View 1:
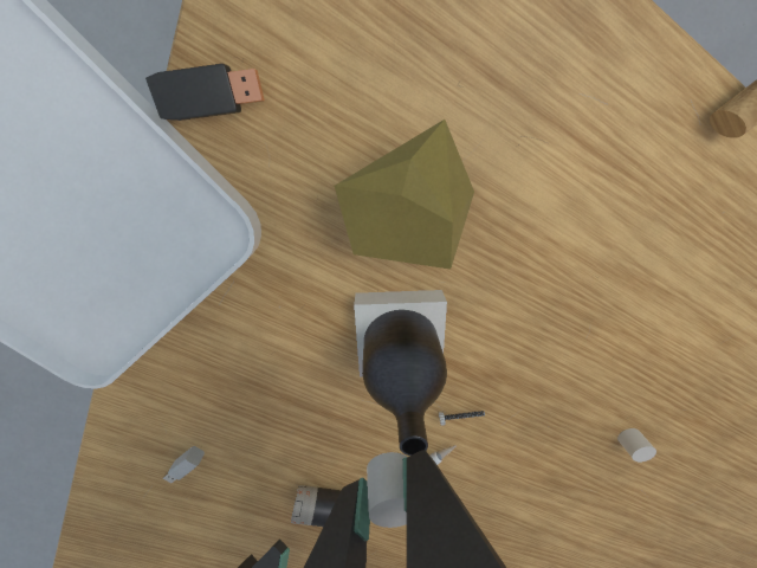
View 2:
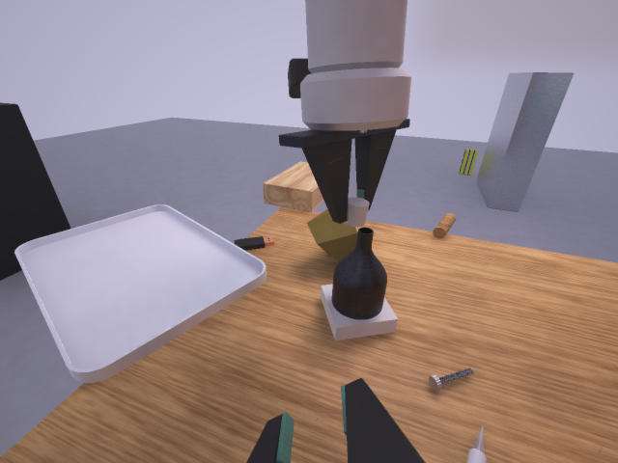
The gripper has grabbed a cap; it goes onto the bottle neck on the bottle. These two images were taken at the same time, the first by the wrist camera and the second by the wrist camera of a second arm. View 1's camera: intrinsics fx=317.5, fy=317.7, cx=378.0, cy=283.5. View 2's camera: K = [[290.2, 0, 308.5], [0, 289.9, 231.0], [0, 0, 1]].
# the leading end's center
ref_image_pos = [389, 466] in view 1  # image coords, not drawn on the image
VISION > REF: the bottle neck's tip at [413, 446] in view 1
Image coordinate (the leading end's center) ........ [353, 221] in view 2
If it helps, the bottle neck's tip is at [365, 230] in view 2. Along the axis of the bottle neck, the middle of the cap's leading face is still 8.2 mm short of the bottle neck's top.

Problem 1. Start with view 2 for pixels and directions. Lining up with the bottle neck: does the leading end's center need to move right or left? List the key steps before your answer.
Leading end at [353, 221], bottle neck at [365, 230]
Gap along the axis ≈ 8.2 mm
Pushed straight on, it lands at [352, 231]
Its miss has a component of 12.8 px left
Scale that way ≈ 1.35 px/mm
Offset = 12.8 / 1.35 = 9.5 mm
So: Right
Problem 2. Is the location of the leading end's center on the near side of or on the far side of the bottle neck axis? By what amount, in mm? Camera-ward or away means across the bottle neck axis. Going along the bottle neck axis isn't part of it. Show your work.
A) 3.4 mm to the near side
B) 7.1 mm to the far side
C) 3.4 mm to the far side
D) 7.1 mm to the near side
View 2: leading end at [353, 221], bottle neck at [365, 230]
View 1: leading end at [389, 466], bottle neck at [413, 446]
Let g be the gap along the axis, d the offset away from view 2's camera, and s the offset to the right in view 2
s ≈ -9.5 mm
In view 2 it looks 5.5 mm out along the axis: 0.88 g + 0.47 d + 0.01 s = 5.5
In view 1 it looks 5.6 mm out along the axis: 0.8 g - 0.53 d + 0.29 s = 5.6
Solving: g = 8.2 mm, d = -3.4 mm
So: A
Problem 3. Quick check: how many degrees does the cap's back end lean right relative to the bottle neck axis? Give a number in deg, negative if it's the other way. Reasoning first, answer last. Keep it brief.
Leading end at [353, 221]
10 mm back along its center line: [356, 209]
If it were straight, that would be at [355, 209]
The difference has a component of 1.0 px right
At about 1.4 px/mm, that's 1.0 / 1.4 = 0.7 mm
Its back end leans asin(0.7 / 10) = 4° that way, so its leading end points left
So: 4
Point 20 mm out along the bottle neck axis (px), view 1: [420, 499]
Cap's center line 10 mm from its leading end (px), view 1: [392, 494]
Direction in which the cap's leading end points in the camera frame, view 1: [-0.08, -0.45, 0.89]
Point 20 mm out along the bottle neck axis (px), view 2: [368, 206]
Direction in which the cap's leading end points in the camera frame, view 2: [-0.09, 0.87, 0.49]
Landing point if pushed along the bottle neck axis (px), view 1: [388, 446]
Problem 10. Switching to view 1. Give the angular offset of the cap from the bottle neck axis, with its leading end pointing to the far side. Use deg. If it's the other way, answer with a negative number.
-2
